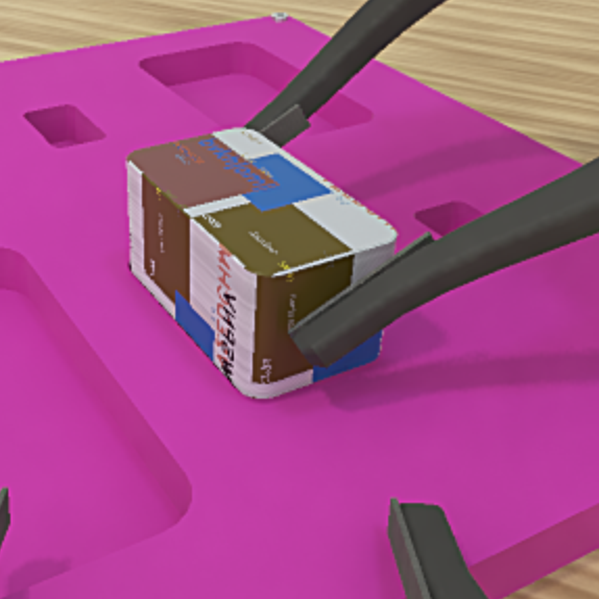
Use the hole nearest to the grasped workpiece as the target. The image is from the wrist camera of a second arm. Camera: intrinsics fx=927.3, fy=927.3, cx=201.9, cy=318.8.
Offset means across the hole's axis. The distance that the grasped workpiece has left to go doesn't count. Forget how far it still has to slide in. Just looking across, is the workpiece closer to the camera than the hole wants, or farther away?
closer

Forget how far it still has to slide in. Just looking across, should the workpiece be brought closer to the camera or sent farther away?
farther away

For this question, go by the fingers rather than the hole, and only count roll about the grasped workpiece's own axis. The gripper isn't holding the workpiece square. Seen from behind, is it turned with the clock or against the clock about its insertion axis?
It's turned against the clock.
